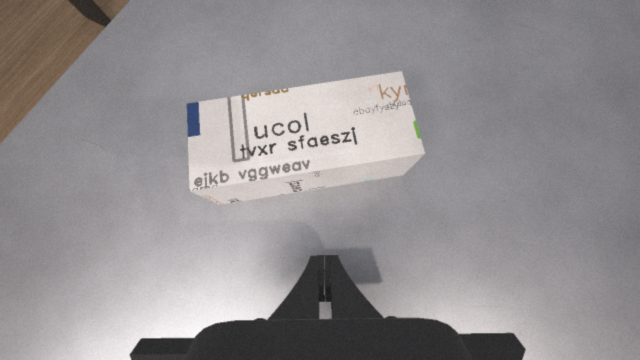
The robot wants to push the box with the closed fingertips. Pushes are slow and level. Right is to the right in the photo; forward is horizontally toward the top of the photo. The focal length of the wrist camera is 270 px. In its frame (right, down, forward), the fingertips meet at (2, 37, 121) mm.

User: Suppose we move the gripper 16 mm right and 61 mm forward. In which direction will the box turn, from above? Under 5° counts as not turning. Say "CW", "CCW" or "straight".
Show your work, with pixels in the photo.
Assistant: The push goes from (324, 261) to (355, 136).
In the photo, it goes mostly up.
The center of mass is at (304, 142).
The push's line passes right of the center of mass.
Pushing up, right of the center of mass, turns it counterclockwise.
Answer: CCW

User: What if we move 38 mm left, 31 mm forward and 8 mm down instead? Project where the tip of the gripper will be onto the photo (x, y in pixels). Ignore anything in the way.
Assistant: (249, 197)

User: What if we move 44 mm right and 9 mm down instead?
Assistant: (415, 261)
